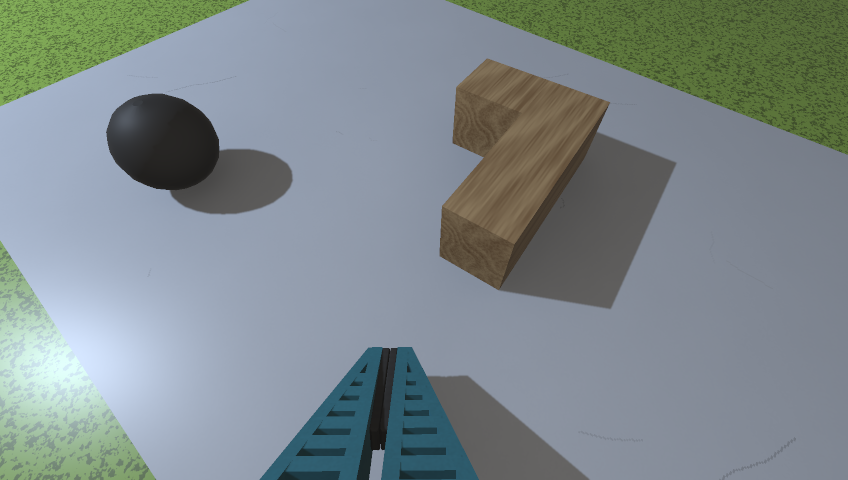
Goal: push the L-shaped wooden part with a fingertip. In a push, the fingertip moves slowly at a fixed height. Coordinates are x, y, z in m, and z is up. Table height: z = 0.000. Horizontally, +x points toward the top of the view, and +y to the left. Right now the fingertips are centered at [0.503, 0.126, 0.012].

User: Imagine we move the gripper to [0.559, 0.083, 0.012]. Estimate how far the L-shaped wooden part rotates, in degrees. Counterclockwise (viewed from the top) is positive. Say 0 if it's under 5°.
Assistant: 12

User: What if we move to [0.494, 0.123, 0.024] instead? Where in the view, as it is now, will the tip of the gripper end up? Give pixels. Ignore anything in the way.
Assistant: [400, 379]
